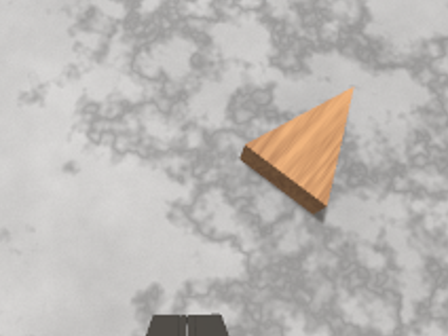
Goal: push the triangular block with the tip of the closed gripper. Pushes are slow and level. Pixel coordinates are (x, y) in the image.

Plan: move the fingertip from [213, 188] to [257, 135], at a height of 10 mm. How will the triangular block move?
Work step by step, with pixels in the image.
In the image, it goes mostly up.
The center of mass is at [302, 152].
The push's line passes left of the center of mass.
Pushing up, left of the center of mass, turns it clockwise.
Answer: It slides, and turns clockwise by about 35° (seen from above).
